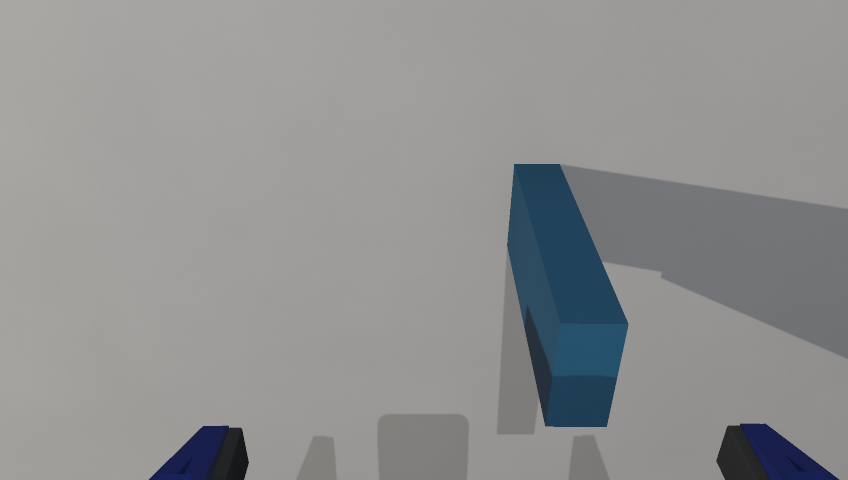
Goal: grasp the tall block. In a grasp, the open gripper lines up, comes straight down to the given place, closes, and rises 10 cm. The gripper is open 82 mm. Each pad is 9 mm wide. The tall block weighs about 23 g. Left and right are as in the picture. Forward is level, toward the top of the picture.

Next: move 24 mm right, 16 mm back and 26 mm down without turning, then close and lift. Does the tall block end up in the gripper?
Yes

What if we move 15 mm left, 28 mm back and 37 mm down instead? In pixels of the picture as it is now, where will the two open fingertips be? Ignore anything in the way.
(233, 407) and (573, 406)

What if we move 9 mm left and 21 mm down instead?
(227, 363) and (637, 361)
